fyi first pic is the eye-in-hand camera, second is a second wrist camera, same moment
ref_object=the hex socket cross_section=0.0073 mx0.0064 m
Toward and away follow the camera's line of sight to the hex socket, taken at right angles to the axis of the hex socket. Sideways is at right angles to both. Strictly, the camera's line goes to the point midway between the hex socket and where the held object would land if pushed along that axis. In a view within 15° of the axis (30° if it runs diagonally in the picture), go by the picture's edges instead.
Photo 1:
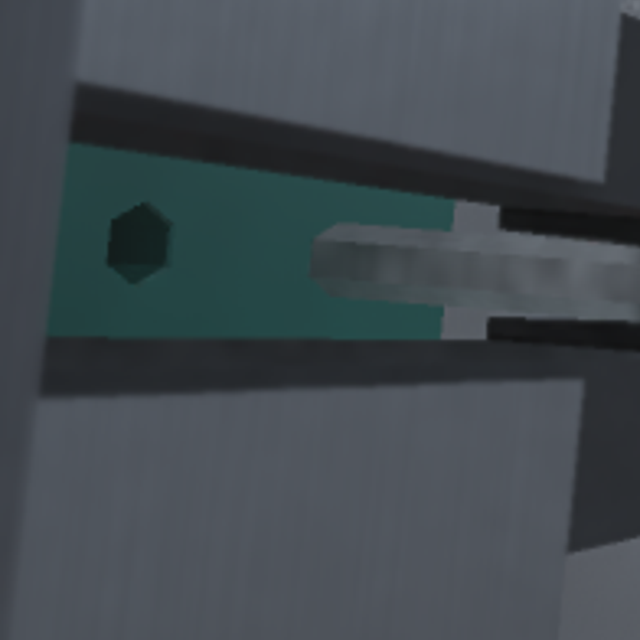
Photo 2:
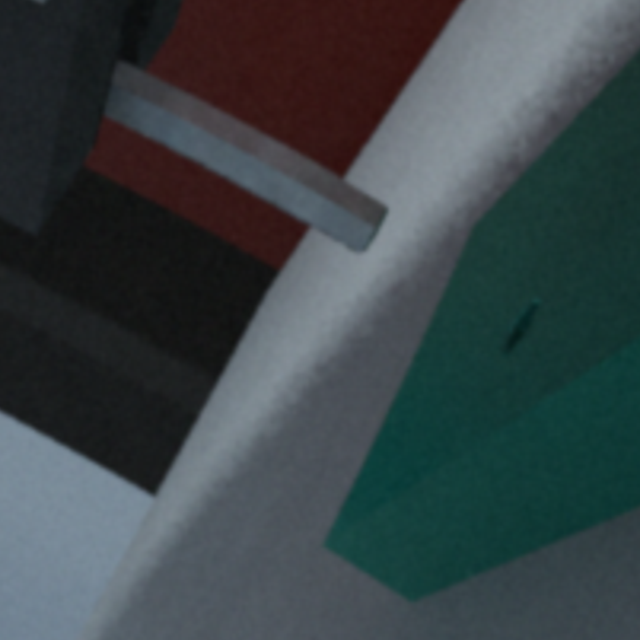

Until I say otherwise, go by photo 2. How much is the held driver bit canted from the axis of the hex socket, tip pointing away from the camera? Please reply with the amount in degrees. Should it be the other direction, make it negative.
0

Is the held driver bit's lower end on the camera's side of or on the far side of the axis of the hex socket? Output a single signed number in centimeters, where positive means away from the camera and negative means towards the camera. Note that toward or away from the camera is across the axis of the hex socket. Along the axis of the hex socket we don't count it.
0.01

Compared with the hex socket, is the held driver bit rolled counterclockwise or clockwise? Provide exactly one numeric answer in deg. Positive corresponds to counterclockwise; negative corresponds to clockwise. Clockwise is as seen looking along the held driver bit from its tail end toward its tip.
0
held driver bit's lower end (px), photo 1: [329, 259]
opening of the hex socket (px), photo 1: [141, 244]
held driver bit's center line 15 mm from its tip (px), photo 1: [492, 272]
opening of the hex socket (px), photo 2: [519, 326]
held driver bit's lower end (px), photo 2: [375, 232]
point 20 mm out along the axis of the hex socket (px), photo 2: [354, 219]
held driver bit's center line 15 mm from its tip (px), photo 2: [244, 156]
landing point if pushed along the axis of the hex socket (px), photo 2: [519, 326]
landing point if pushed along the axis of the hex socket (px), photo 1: [142, 244]
